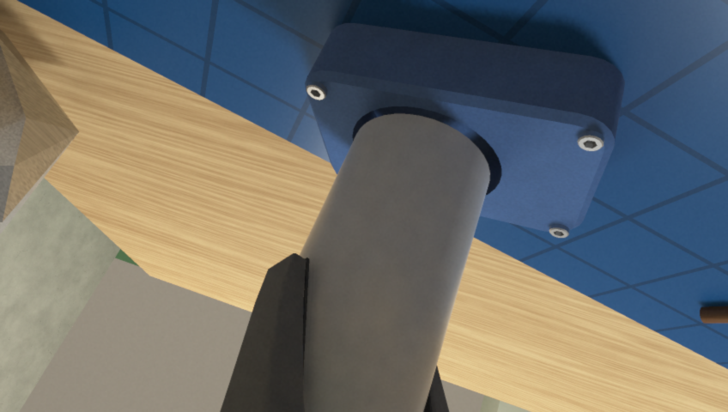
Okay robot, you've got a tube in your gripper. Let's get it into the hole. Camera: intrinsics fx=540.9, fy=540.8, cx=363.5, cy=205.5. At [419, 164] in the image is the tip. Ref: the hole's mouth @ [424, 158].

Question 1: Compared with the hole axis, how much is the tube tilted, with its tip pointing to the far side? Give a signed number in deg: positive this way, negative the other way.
4
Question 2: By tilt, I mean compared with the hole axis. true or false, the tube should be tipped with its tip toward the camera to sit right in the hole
true
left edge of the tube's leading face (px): [354, 140]
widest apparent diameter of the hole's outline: 155 px
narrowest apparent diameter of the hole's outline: 85 px
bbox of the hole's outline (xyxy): [352, 106, 501, 201]
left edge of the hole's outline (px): [352, 133]
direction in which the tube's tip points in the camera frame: [0.34, -0.79, 0.50]
